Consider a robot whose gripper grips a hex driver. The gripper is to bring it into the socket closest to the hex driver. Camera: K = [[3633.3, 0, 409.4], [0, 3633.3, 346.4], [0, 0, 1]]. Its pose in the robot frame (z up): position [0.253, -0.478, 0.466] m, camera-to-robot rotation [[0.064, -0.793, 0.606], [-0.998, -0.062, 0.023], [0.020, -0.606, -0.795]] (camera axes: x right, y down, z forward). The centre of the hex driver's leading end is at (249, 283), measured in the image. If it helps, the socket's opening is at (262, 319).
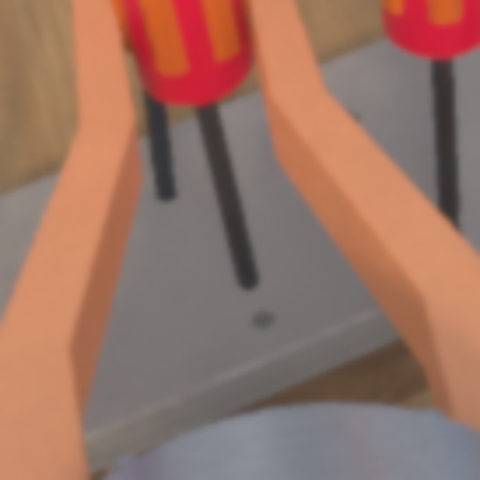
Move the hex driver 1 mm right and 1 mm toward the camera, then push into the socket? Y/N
No. Swing the hex driver's back end 5° right and 4° away from the camera, pivoting on its tip. Turn it 20° counterclockwise, as seen from its back end. Then make that move, and push it straight in.

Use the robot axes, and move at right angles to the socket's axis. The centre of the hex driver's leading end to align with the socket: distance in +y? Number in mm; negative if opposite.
-2

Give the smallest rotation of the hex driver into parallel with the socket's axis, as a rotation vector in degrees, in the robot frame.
[4, 5, -1]

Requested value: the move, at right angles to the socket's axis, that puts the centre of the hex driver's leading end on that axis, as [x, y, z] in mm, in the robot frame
[-0.9, -1.6, 0.2]

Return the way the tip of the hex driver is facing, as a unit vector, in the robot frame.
[-0.02, -0.14, -0.99]
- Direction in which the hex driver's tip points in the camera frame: [0.12, 0.62, 0.77]
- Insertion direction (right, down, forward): [0.04, 0.69, 0.72]
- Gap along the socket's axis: 7 mm
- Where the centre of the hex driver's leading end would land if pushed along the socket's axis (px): (252, 314)
